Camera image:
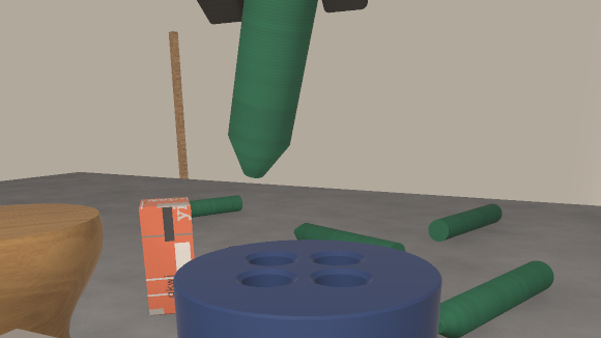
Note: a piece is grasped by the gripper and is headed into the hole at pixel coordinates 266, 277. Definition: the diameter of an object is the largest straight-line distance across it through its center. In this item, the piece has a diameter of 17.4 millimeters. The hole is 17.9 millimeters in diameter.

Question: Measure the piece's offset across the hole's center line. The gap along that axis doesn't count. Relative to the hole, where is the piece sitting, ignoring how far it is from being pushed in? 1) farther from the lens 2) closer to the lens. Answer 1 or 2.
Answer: 2
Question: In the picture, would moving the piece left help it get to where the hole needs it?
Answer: No
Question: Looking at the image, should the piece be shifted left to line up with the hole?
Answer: No
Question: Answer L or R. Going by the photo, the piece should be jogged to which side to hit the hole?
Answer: R
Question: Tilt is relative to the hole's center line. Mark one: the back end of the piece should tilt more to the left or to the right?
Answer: left
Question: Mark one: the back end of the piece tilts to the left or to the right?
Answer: right
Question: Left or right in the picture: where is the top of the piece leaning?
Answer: Right
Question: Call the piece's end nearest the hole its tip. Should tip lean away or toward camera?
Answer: toward
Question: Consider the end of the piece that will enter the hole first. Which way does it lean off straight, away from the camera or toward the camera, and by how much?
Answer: Away from the camera, 18°
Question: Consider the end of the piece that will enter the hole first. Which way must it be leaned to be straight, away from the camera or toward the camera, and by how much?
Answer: Toward the camera, 18°
